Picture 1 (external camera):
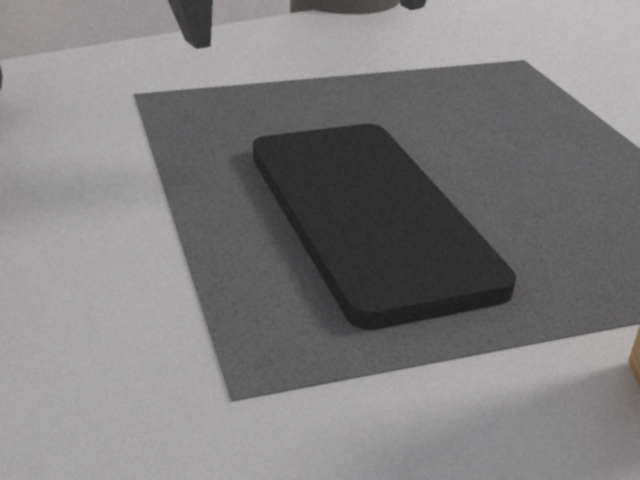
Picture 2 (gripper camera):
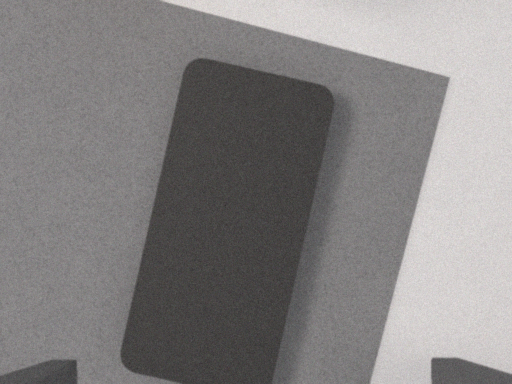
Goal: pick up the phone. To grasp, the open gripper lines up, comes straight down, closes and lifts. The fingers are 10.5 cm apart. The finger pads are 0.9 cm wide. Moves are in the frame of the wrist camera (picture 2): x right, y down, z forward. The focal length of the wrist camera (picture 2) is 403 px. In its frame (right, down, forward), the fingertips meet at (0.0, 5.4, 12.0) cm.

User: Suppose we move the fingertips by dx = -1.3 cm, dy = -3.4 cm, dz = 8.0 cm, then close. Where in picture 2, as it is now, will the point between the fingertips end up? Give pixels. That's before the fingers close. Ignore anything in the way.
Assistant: (229, 232)

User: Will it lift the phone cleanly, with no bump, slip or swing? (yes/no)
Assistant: yes

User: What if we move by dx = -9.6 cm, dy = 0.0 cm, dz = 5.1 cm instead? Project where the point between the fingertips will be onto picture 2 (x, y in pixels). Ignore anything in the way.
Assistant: (29, 318)

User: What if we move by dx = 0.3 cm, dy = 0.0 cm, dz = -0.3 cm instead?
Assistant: (264, 378)
